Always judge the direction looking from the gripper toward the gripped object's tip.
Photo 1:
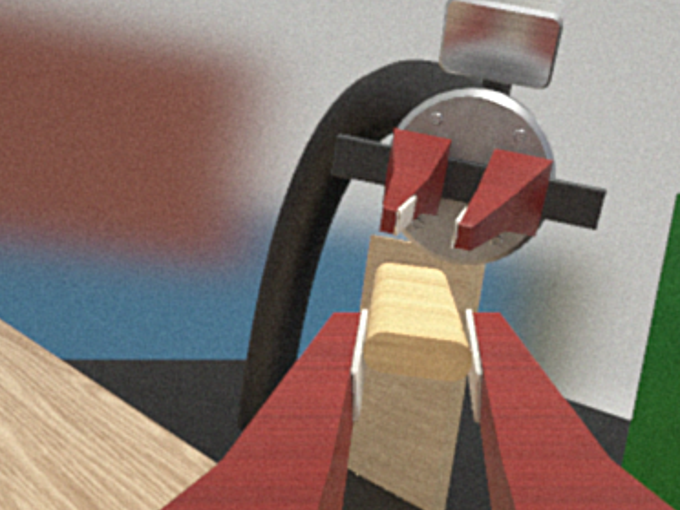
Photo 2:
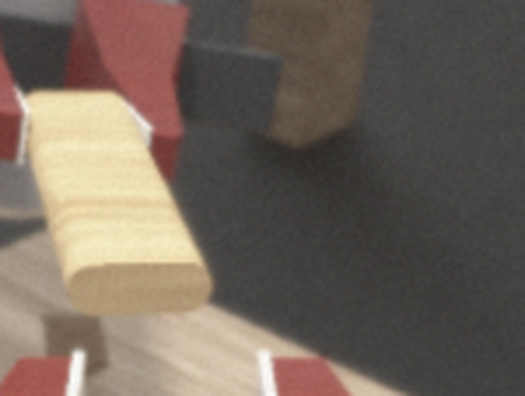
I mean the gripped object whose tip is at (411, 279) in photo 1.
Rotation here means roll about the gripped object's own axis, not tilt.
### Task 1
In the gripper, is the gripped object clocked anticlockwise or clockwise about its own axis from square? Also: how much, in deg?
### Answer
8 degrees clockwise
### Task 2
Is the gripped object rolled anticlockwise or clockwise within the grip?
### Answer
clockwise
